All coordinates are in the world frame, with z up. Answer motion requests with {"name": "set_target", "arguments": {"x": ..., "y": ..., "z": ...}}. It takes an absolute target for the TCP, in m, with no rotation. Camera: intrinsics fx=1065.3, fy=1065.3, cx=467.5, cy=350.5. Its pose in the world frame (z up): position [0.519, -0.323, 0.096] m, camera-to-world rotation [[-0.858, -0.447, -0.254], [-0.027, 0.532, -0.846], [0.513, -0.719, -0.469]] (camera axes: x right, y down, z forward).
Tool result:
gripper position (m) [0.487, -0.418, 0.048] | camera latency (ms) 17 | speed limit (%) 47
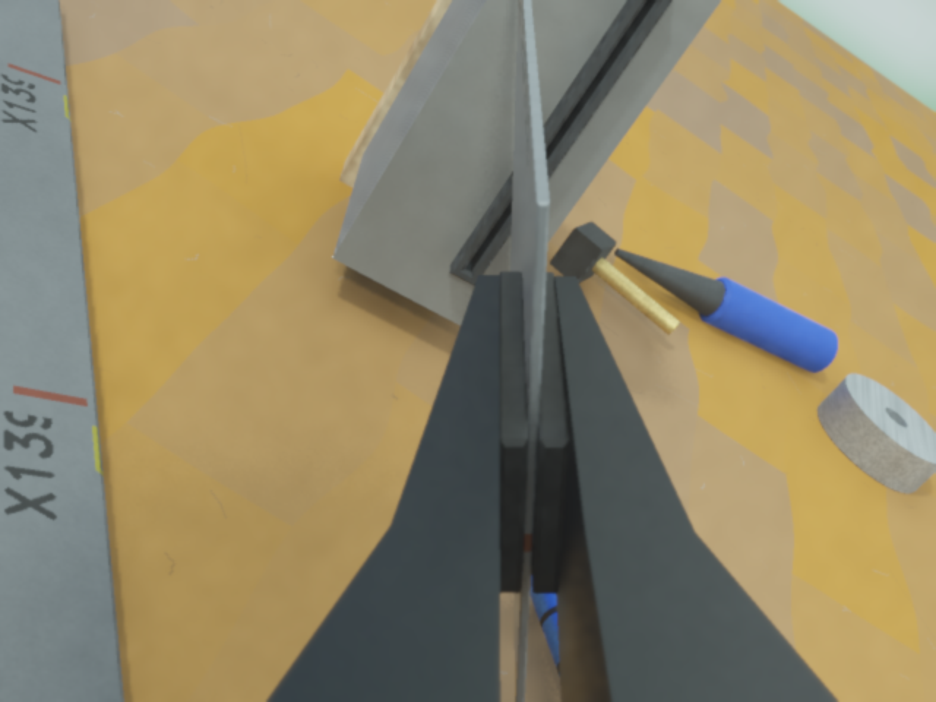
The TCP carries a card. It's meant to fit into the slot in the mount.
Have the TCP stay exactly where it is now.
{"name": "set_target", "arguments": {"x": 0.487, "y": -0.418, "z": 0.048}}
